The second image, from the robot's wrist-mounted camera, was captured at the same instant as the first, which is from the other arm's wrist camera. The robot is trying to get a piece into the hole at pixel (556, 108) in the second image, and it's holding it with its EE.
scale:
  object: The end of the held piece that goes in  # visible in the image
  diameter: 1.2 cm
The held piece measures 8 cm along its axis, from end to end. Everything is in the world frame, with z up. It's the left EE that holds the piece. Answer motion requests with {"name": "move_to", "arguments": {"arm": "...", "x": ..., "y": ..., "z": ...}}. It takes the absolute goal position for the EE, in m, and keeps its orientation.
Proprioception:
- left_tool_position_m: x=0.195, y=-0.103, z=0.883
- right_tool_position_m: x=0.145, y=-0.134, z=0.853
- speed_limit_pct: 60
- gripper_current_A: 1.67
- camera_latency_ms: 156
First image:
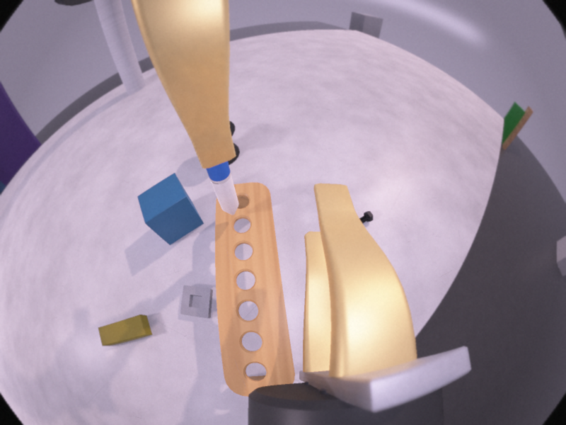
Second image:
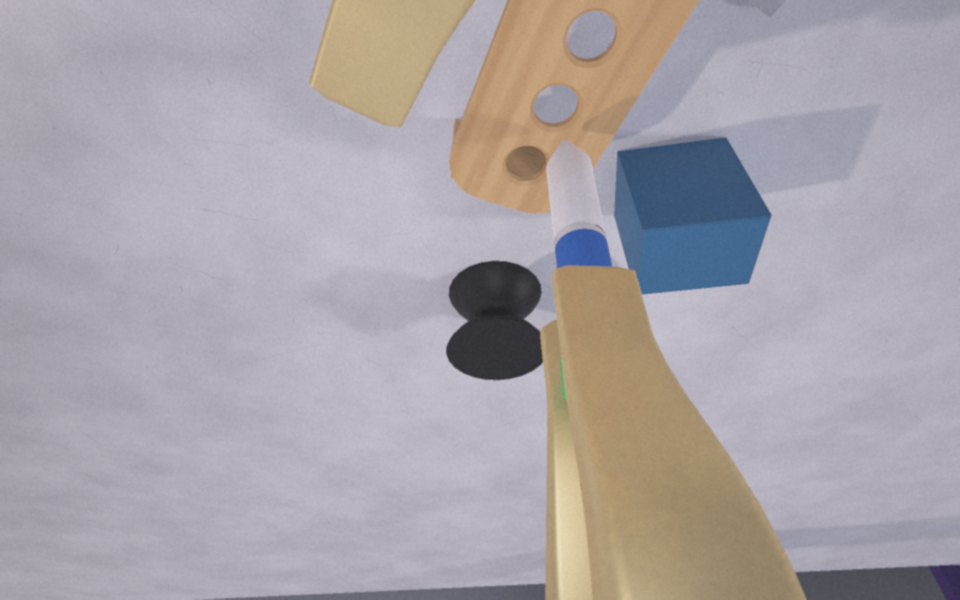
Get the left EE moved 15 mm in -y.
{"name": "move_to", "arguments": {"arm": "left", "x": 0.195, "y": -0.118, "z": 0.883}}
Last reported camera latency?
156 ms
